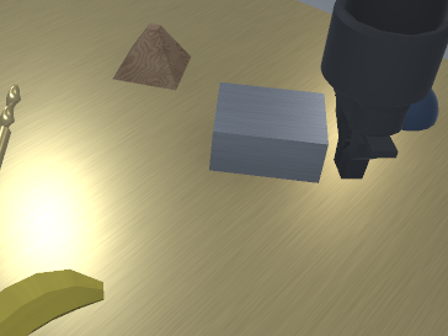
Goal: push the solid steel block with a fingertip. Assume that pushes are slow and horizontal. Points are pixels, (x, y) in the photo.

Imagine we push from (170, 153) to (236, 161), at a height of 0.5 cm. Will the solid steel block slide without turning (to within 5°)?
No.

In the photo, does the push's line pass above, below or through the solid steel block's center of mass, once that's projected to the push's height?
Below it

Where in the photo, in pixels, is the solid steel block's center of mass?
(267, 131)

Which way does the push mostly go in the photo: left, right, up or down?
right
